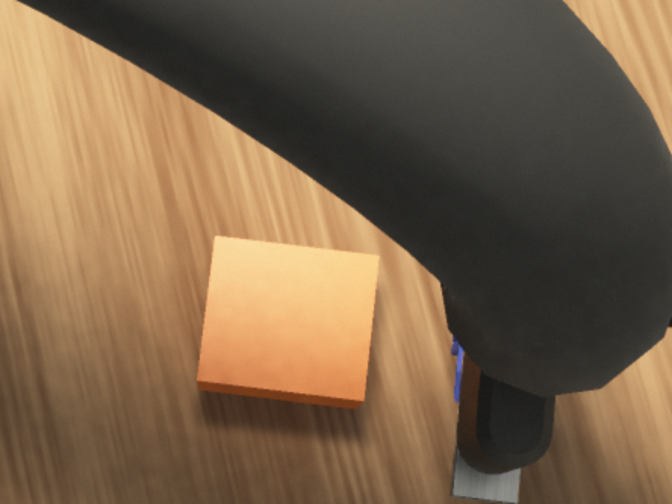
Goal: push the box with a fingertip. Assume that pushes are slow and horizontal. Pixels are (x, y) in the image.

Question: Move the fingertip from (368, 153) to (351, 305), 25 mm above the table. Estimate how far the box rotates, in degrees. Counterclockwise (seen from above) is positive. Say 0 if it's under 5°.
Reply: -20
